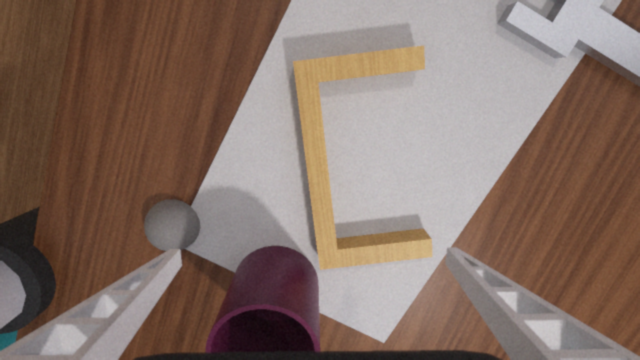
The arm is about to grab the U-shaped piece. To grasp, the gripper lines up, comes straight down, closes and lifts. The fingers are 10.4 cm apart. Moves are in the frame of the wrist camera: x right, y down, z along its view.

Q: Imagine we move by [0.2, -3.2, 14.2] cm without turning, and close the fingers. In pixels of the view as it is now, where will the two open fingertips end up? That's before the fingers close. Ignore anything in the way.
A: [253, 177] and [385, 177]

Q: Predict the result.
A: It's held firmly, and lifts cleanly.
